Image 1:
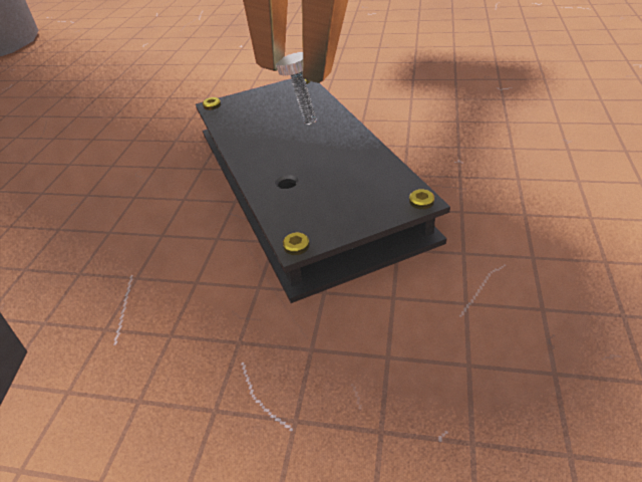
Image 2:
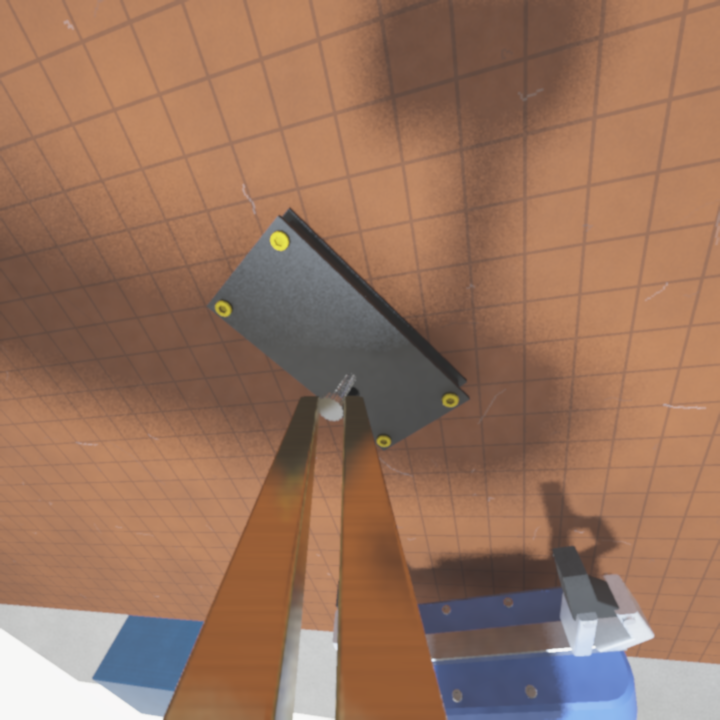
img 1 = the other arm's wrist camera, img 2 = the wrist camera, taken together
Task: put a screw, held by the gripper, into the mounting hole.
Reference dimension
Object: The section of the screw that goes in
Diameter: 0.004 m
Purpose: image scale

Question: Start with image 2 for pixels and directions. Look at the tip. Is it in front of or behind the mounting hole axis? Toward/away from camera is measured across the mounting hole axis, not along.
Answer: in front
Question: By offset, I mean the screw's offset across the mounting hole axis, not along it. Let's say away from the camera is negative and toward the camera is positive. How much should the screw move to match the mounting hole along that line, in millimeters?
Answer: -16.4 mm
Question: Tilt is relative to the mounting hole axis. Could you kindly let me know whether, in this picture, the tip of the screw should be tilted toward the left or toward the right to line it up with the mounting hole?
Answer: The tip should be tilted toward the left.
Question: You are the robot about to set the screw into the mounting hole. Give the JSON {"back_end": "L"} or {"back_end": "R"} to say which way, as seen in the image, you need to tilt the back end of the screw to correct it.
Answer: {"back_end": "R"}
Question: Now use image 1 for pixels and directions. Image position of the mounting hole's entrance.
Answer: (286, 181)
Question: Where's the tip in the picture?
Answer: (310, 121)
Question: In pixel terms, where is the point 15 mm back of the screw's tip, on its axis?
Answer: (296, 74)
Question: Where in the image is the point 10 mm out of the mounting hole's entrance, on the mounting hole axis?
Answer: (282, 153)
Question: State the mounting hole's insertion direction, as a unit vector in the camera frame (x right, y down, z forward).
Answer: [0.08, 0.74, 0.66]
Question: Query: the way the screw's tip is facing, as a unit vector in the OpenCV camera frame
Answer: [0.26, 0.78, 0.57]
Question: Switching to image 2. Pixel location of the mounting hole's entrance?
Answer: (351, 392)
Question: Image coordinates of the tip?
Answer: (351, 377)
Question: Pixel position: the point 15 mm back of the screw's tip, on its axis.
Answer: (335, 401)
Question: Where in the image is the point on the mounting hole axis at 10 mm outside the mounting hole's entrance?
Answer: (347, 408)
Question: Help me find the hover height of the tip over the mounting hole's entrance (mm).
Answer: 11.3 mm
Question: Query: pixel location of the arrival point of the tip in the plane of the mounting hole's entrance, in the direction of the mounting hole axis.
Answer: (355, 360)
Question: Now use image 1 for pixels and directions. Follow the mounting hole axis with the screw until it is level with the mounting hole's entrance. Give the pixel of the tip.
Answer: (314, 153)
